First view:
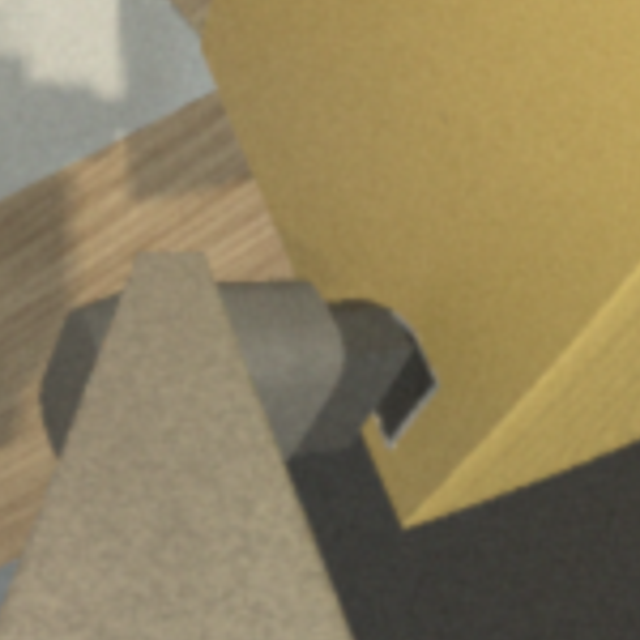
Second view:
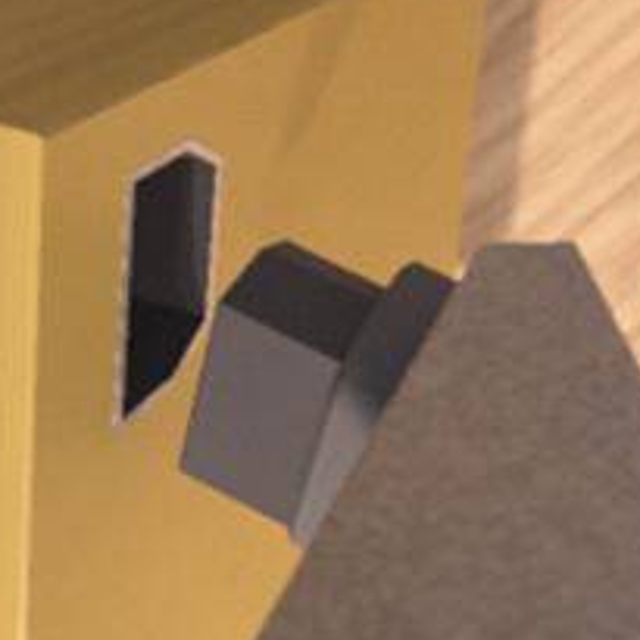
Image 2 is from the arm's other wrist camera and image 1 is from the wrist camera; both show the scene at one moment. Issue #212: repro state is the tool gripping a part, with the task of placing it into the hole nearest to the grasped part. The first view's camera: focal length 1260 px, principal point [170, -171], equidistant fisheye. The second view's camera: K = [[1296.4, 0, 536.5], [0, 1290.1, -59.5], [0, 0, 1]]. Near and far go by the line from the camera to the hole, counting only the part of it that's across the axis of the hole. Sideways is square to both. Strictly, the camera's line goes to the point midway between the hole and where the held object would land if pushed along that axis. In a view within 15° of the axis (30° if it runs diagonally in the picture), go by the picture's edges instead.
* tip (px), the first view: [364, 366]
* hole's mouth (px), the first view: [393, 375]
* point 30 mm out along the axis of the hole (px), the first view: [113, 448]
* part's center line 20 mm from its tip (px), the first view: [183, 380]
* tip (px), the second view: [232, 340]
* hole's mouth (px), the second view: [171, 271]
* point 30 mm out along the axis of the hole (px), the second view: [627, 403]
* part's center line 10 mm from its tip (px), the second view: [372, 410]
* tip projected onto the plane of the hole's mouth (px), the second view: [173, 322]
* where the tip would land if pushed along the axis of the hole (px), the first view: [402, 355]
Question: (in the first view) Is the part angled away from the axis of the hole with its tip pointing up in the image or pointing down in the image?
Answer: down
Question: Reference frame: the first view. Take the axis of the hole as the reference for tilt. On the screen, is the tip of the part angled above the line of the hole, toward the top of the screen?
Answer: No
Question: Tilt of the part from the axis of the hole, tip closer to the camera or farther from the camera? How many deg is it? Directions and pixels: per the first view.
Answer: 12° farther
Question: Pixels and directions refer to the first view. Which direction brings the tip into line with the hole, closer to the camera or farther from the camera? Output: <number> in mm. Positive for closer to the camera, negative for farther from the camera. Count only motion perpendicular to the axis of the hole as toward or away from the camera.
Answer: -3.5
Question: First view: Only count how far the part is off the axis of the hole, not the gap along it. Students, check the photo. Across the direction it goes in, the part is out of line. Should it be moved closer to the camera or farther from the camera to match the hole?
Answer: Farther
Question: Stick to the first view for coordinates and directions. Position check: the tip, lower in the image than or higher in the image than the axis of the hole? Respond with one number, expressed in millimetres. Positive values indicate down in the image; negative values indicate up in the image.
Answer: -1.8
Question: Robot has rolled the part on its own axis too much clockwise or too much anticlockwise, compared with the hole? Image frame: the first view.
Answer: anticlockwise
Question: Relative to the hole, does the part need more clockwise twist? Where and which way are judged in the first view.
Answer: Yes.
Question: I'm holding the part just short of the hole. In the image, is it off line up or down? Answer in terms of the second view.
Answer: down
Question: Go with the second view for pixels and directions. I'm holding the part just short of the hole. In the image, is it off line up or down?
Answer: down
